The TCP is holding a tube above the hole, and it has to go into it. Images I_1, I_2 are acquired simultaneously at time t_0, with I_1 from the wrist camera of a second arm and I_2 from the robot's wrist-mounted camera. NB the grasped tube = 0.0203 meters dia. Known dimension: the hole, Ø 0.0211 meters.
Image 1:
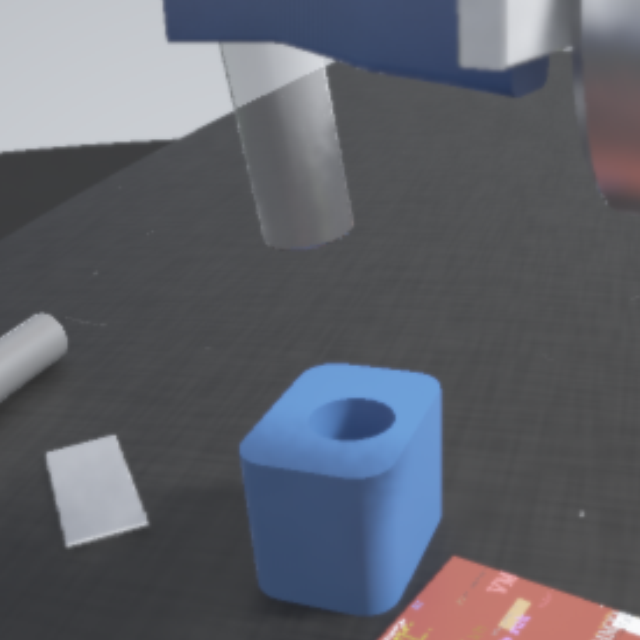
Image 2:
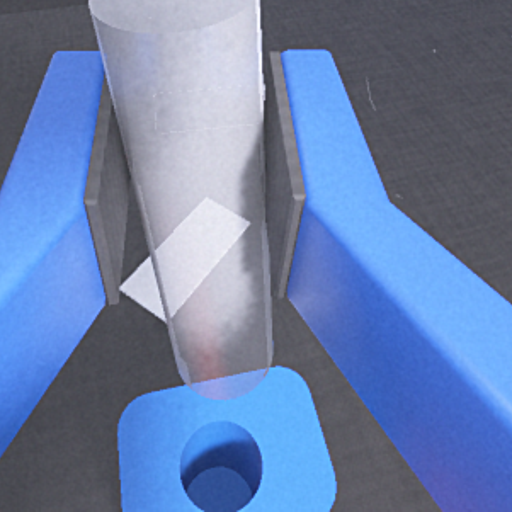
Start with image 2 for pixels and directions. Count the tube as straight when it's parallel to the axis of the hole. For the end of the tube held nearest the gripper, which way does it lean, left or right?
left
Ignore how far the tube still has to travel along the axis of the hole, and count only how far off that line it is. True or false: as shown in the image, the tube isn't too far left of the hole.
False
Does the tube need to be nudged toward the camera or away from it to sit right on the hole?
Toward it
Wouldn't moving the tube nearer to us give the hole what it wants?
Yes
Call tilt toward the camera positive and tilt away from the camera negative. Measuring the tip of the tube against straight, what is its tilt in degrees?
+3°
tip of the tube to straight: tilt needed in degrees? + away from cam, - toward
+3°
